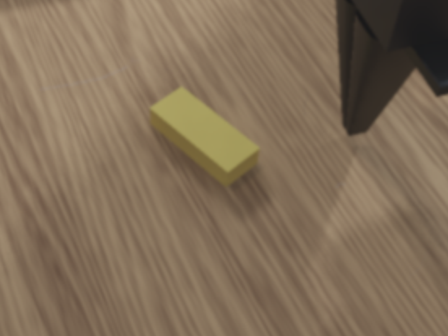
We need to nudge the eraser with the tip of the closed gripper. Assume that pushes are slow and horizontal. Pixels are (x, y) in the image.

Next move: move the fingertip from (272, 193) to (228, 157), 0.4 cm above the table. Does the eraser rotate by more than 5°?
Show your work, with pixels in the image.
In the image, it goes mostly left.
The center of mass is at (203, 135).
The push's line passes through the center of mass.
Pushing left, through the center of mass, slides it with almost no turn.
Answer: No.
